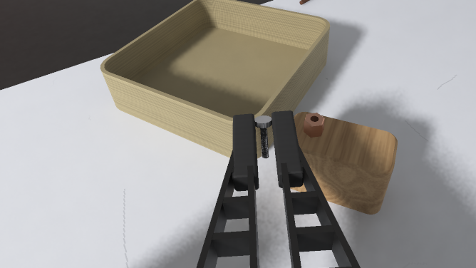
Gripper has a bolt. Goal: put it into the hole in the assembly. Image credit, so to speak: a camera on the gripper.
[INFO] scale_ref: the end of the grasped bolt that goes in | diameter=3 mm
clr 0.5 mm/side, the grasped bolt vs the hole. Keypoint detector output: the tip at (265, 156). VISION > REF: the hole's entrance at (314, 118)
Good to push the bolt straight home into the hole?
Not yet. Swing the bolt's upper end 2.6 degrees to the right and 17.5 degrees toward the viewer, pivoting on its tip. Shift the bolt 21 mm to the right and 24 mm away from the viewer. Then push it straight in.

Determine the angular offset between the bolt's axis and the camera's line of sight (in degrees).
57.2 degrees

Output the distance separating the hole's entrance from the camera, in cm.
16.5 cm

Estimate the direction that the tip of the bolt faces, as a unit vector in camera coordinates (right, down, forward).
[0.07, 0.93, 0.37]

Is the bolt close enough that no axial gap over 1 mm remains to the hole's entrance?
yes

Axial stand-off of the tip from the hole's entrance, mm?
1 mm

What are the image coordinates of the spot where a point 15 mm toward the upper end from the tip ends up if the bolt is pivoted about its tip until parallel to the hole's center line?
(264, 132)

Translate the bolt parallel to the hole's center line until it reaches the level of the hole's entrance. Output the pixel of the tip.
(265, 157)

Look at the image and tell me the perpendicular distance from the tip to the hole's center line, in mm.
32 mm
